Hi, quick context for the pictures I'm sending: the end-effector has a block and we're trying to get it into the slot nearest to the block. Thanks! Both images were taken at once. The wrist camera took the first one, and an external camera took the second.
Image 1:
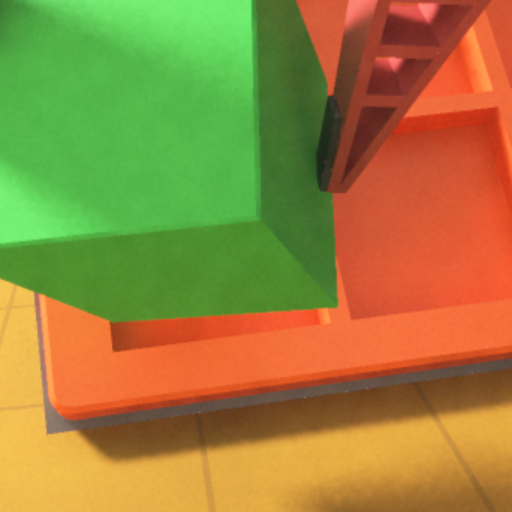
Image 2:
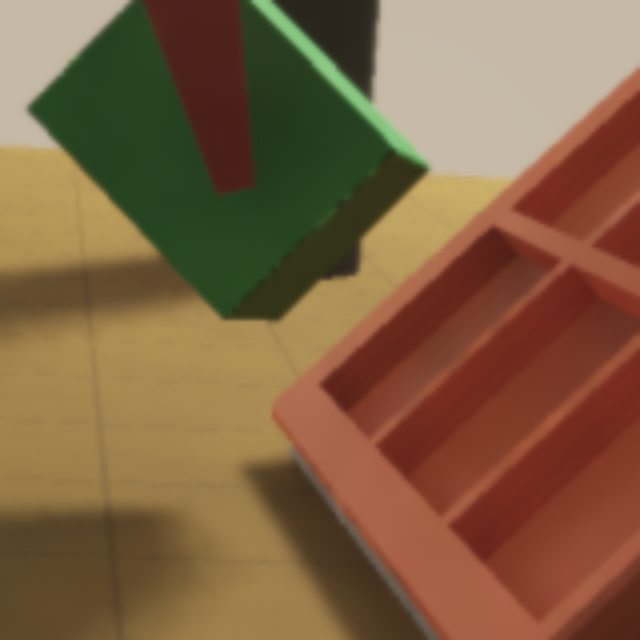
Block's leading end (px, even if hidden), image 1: (219, 204)
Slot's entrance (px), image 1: (205, 235)
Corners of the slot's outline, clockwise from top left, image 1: (88, 152), (288, 130), (330, 323), (112, 352)
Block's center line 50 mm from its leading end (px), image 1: (112, 96)
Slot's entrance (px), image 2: (434, 325)
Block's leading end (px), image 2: (333, 241)
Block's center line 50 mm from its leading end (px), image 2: (164, 63)
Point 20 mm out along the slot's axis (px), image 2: (370, 253)
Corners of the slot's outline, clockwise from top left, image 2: (318, 384), (492, 224), (563, 259), (368, 439)
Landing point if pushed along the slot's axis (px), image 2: (420, 338)
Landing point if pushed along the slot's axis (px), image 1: (208, 250)

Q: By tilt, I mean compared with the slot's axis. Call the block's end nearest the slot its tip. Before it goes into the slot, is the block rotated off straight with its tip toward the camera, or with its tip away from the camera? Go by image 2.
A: It's rotated with its tip toward the camera.

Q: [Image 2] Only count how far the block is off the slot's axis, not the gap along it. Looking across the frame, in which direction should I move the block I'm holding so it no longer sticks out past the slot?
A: To the right.

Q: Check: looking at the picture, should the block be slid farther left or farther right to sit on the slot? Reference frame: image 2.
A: Farther right

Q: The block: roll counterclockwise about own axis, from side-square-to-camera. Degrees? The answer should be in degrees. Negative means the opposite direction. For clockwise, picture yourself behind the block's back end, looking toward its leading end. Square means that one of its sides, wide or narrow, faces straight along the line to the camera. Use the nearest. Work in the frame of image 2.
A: -6

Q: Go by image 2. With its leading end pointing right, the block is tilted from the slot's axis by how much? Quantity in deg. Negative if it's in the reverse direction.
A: 2

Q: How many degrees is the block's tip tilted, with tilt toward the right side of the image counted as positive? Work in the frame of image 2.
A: 2°

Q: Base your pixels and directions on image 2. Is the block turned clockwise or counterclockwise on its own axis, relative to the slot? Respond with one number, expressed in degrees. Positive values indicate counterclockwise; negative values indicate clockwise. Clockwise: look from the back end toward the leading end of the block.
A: -9

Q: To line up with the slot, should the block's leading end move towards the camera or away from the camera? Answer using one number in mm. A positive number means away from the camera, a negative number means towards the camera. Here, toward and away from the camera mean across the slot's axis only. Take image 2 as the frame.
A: 0.3

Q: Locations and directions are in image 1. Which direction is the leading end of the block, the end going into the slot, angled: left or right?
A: right

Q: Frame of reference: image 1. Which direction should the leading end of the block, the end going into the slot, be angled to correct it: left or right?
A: left

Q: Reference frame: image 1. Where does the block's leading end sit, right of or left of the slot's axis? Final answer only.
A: Right
